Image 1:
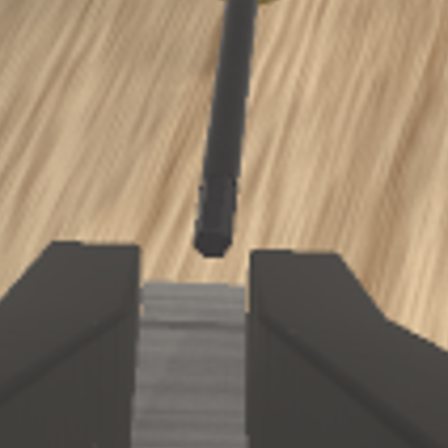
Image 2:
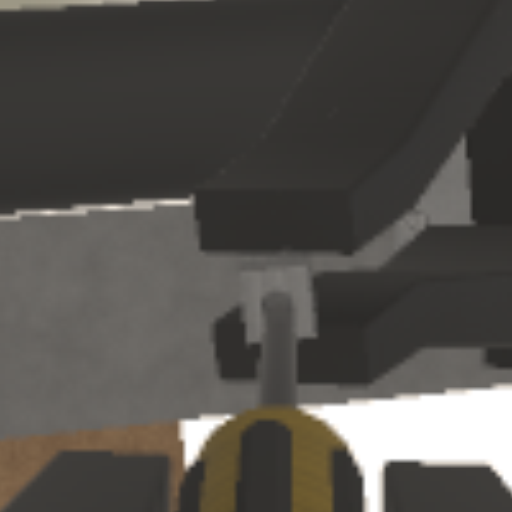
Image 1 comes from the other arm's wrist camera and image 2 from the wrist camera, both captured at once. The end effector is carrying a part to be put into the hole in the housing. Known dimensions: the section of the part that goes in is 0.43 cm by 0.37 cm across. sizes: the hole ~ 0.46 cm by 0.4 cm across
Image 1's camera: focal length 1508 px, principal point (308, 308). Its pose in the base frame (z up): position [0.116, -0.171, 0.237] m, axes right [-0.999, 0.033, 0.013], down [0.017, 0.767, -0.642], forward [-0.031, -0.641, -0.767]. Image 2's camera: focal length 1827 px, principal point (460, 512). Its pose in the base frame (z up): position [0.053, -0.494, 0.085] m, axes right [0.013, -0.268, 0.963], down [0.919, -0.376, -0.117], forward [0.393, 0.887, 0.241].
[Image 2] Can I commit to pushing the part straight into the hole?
No. Tilt the part's back end 3 deg away from the camera, pivoting on its leading end. Roll it 9 deg counterclockwise, as seen from its back end. Move the part 2 mm away from the camera. Then slide it straight in.

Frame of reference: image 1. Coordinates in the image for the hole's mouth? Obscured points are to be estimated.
(193, 316)

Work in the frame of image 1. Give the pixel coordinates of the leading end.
(212, 245)

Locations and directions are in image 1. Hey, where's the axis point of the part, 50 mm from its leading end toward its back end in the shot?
(240, 10)

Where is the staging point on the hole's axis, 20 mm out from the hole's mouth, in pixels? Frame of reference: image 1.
(197, 197)

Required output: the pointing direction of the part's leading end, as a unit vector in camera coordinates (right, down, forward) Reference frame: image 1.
[-0.03, 0.64, -0.77]

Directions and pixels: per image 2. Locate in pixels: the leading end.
(279, 318)

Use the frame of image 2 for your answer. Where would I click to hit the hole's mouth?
(277, 306)

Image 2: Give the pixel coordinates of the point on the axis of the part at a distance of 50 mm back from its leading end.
(276, 436)

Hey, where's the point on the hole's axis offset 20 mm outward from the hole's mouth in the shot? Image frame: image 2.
(277, 353)

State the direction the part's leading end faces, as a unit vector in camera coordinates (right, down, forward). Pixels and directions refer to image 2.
[-0.09, -0.33, 0.94]

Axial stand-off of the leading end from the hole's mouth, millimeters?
11 mm

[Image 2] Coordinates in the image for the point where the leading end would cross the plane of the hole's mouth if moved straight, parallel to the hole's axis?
(279, 293)

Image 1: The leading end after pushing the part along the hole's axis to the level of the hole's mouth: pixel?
(210, 313)

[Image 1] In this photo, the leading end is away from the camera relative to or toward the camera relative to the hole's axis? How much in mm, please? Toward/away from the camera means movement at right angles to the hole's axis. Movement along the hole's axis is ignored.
0 mm

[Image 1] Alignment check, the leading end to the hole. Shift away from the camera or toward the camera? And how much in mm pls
0 mm
